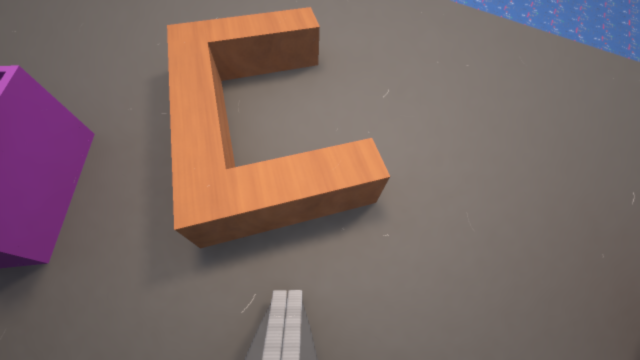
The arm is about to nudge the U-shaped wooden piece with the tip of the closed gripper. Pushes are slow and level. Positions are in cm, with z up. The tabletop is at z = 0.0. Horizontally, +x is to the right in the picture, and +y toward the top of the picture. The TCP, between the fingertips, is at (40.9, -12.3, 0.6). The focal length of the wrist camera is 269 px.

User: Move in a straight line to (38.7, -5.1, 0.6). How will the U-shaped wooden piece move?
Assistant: It slides along with almost no turn.

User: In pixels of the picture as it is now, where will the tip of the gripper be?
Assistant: (257, 166)

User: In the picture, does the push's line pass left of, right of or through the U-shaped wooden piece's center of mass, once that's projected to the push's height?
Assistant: Through it
